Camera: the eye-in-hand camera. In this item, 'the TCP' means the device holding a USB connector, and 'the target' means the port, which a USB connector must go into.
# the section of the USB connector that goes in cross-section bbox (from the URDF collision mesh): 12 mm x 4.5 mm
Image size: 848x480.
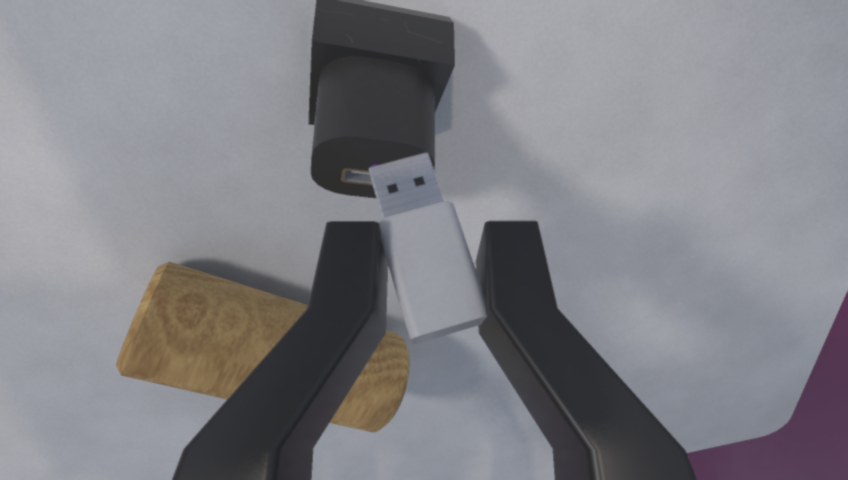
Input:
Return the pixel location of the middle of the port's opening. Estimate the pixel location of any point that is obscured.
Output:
(372,178)
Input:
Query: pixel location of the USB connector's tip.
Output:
(398,164)
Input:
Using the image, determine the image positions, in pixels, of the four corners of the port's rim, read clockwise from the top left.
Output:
(345,169), (401,176), (397,186), (344,180)
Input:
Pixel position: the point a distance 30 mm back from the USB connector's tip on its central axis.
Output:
(442,308)
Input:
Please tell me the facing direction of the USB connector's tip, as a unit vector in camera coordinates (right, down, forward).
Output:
[-0.28, -0.91, 0.30]
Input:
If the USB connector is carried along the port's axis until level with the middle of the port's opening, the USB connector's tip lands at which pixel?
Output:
(399,147)
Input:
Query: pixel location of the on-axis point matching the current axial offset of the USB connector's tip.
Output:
(371,193)
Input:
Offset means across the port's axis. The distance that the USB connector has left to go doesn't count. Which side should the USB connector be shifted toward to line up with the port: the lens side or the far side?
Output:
the far side
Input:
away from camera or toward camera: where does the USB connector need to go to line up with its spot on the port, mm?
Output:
away from camera, 13.2 mm
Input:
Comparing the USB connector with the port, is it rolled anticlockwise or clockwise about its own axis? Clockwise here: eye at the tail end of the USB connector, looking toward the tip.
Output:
anticlockwise
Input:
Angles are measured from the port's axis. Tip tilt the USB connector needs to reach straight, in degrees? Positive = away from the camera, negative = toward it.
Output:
+2°
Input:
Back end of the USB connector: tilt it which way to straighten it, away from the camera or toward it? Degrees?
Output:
Toward the camera, 2°
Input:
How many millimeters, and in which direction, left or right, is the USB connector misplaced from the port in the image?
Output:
5.4 mm, right
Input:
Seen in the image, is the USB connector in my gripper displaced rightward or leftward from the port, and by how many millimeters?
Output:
Rightward, 5.4 mm
